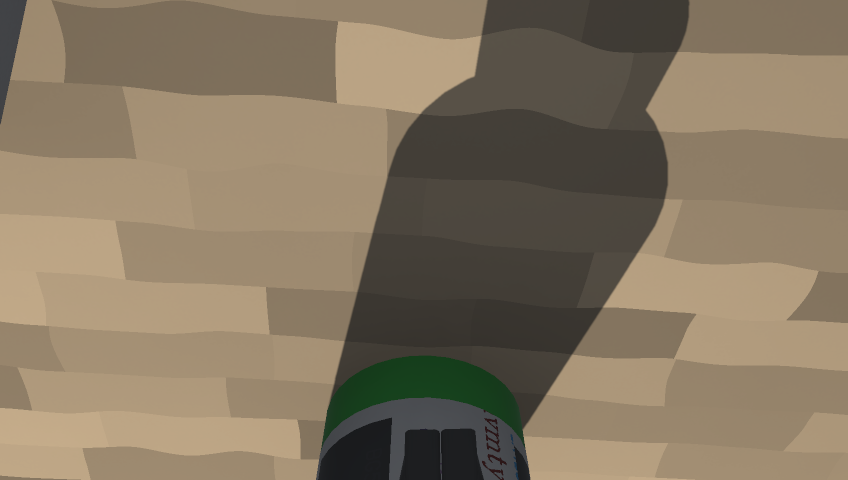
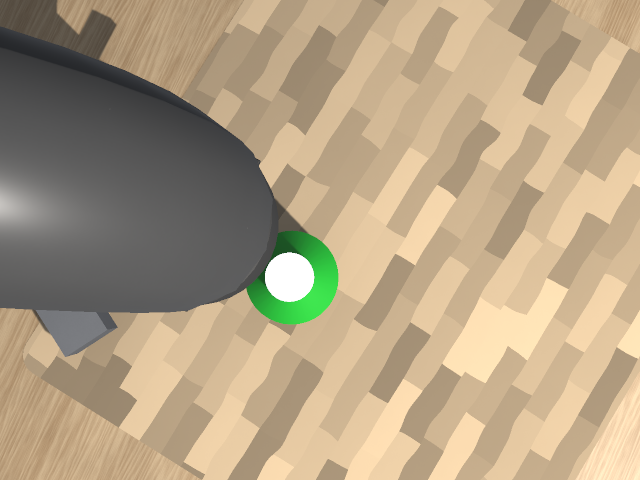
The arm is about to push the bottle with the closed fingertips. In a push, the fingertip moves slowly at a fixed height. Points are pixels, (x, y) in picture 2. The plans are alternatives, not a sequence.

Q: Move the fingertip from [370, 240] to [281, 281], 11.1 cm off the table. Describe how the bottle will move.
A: It starts to tip over.

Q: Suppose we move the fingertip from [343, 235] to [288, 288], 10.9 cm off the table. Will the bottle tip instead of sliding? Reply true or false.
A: true
